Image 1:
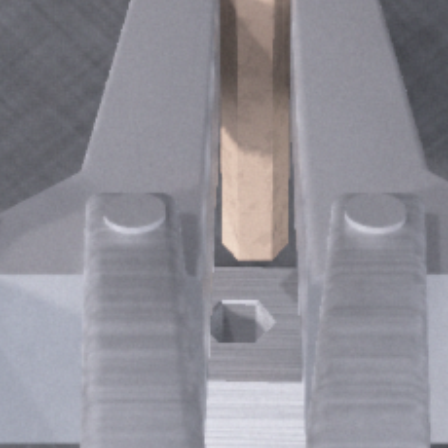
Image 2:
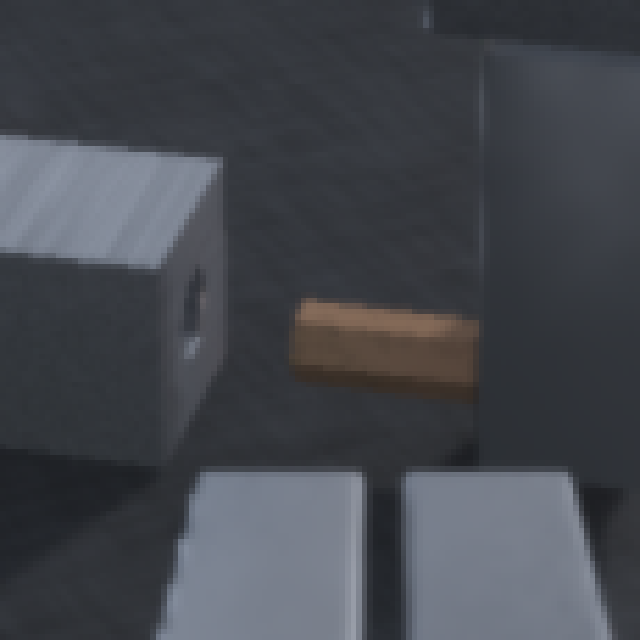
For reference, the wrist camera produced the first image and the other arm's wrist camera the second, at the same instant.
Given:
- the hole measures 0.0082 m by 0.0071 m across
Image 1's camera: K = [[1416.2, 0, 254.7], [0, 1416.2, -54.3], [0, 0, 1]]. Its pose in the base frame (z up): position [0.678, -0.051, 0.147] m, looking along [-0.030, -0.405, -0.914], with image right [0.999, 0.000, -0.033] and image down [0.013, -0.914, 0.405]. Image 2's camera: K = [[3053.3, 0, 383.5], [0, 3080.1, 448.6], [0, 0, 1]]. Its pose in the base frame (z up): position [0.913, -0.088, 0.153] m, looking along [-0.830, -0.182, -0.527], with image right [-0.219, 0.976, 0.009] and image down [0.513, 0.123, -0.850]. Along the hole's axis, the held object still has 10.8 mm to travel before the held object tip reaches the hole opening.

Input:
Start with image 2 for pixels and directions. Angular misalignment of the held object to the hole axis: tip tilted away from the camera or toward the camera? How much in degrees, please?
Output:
0°
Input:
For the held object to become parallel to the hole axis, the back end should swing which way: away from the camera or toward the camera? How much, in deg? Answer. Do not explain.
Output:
0°
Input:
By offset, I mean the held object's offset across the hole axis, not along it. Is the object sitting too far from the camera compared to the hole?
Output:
No
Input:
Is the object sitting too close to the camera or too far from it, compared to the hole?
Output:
Too close
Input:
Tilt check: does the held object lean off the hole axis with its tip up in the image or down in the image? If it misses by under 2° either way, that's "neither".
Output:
neither
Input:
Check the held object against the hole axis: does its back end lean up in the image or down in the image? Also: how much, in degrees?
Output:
0°
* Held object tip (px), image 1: (255, 242)
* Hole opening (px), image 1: (238, 320)
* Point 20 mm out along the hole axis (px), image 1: (237, 178)
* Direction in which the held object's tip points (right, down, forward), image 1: [0.00, 0.91, 0.41]
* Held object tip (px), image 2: (299, 341)
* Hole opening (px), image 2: (193, 312)
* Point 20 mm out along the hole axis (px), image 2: (400, 337)
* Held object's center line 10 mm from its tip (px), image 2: (404, 353)
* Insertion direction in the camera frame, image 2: [-0.98, -0.12, 0.18]
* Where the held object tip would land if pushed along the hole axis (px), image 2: (188, 327)
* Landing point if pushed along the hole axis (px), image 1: (255, 318)
